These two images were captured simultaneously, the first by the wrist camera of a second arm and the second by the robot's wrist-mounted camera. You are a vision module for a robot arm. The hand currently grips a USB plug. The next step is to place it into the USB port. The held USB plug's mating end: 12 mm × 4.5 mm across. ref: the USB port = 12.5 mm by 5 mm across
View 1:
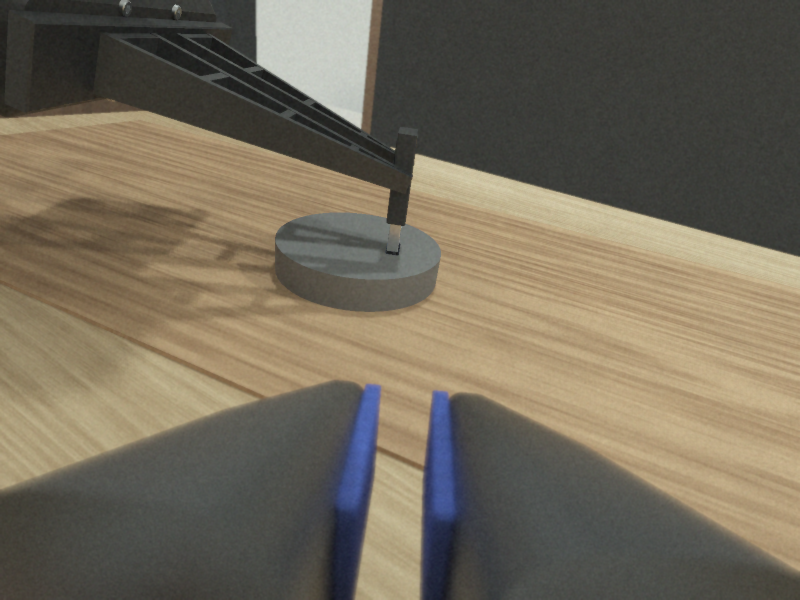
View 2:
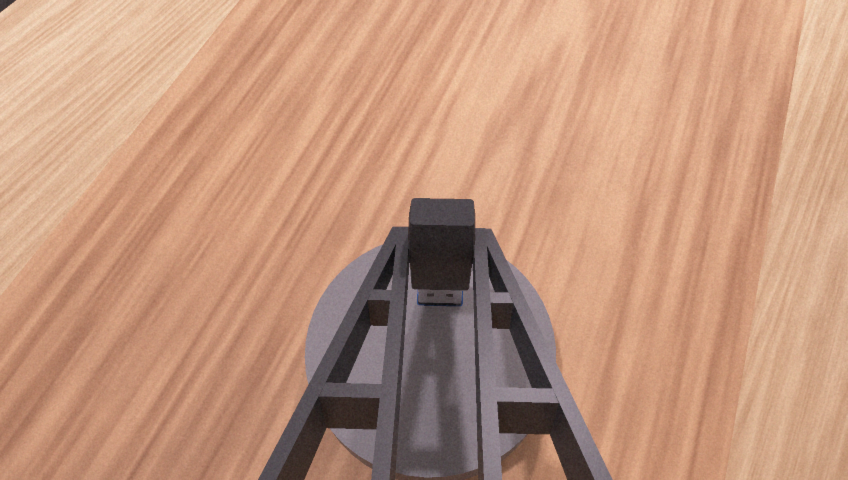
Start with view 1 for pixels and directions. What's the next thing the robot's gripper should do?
It's lined up and straight, so push it straight in.
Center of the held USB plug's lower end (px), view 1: (393, 246)
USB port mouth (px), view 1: (393, 248)
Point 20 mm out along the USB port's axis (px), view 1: (399, 202)
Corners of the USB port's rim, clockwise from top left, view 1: (388, 241), (399, 243), (398, 255), (385, 253)
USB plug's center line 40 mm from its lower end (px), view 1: (406, 148)
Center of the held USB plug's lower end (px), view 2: (439, 295)
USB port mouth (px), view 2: (439, 297)
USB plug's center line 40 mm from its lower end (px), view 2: (441, 225)
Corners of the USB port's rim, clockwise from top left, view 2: (418, 288), (461, 289), (461, 305), (417, 304)
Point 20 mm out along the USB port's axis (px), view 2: (440, 266)
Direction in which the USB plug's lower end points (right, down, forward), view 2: [0.01, 0.48, 0.88]
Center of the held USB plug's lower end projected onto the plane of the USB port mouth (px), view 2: (439, 297)
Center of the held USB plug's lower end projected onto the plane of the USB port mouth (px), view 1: (392, 248)
